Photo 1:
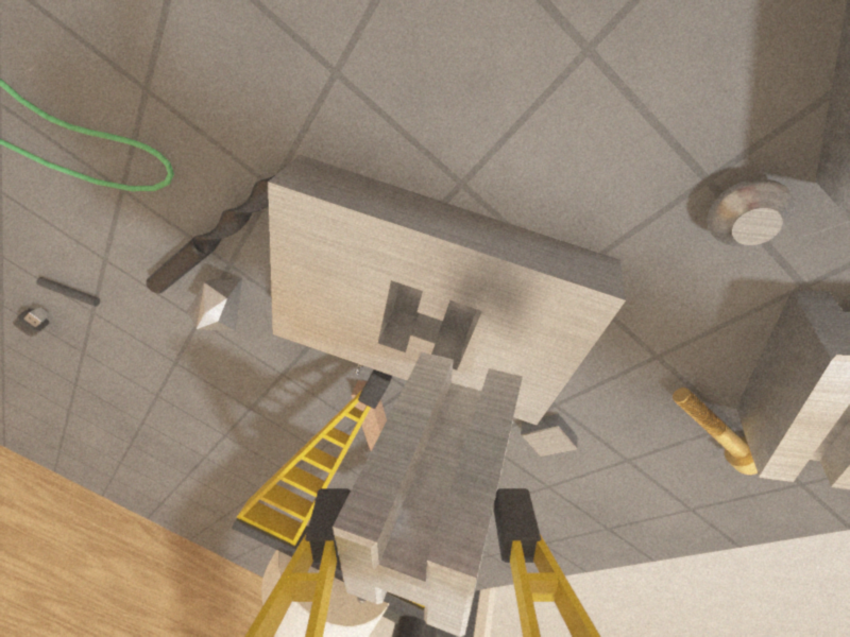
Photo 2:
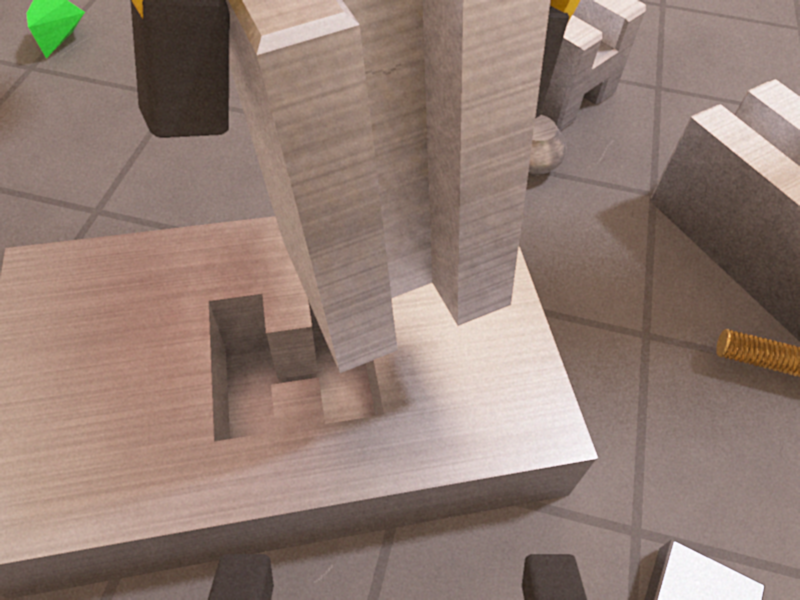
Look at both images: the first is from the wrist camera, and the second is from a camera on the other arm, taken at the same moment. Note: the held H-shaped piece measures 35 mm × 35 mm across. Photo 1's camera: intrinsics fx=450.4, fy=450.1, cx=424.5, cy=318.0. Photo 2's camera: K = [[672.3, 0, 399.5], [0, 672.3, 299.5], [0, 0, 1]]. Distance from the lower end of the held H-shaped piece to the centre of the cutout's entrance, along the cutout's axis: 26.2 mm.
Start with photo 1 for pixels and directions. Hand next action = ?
Swing the held H-shaped piece's tail end 5 degrees right and 3 degrees away from the camera, pivoting on its tip. Turn it 12 degrees clockwise, as seen from its tail end. Move the held H-shaped piece 2.26 cm left and 0.15 cm toward the camera. Then slide it straight in.
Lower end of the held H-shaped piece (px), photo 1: [467, 396]
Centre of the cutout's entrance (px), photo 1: [426, 328]
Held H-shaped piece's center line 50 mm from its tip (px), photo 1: [423, 523]
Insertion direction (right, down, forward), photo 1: [0.25, -0.64, 0.72]
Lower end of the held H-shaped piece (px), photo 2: [392, 275]
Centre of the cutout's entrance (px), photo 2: [292, 354]
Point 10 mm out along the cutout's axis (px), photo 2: [287, 332]
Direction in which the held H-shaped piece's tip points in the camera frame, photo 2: [0.06, 0.59, 0.81]
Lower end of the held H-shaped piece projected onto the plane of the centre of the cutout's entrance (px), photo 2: [389, 341]
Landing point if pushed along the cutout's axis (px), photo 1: [478, 346]
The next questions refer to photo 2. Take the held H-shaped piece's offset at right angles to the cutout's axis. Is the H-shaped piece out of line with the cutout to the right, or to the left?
right
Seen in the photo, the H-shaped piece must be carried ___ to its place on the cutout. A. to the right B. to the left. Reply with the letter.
B
